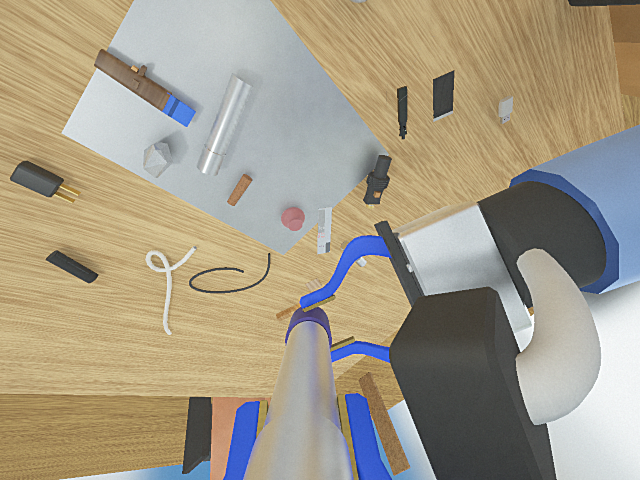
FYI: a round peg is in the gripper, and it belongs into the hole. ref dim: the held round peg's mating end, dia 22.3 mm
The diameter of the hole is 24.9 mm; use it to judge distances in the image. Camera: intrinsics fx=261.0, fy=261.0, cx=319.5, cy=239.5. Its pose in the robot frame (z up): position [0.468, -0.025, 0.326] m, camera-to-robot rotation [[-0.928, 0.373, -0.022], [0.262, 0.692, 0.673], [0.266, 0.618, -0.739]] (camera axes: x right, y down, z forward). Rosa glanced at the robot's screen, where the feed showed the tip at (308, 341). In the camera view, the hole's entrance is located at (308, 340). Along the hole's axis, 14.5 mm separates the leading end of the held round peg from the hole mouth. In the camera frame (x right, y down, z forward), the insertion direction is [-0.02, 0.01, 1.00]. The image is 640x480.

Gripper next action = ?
Shift the round peg 5.0 mm away from the camera. Then push it straight in.
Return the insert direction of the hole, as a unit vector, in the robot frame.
[0.00, 0.67, -0.74]
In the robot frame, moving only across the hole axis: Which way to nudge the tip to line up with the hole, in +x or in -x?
+x
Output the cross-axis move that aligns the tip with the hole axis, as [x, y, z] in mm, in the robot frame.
[2.0, 3.4, 3.1]
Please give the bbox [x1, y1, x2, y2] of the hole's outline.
[288, 320, 329, 361]
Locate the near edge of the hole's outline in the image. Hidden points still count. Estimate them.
(309, 320)
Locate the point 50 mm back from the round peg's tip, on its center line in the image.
(304, 393)
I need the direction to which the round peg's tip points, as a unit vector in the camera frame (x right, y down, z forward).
[-0.02, 0.01, 1.00]
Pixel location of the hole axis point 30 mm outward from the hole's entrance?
(307, 363)
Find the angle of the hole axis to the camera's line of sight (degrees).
21°
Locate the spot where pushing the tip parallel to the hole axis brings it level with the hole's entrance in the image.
(308, 332)
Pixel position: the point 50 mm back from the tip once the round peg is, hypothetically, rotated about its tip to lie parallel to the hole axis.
(305, 394)
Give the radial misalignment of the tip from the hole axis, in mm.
5.0 mm
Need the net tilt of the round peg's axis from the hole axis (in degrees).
0°
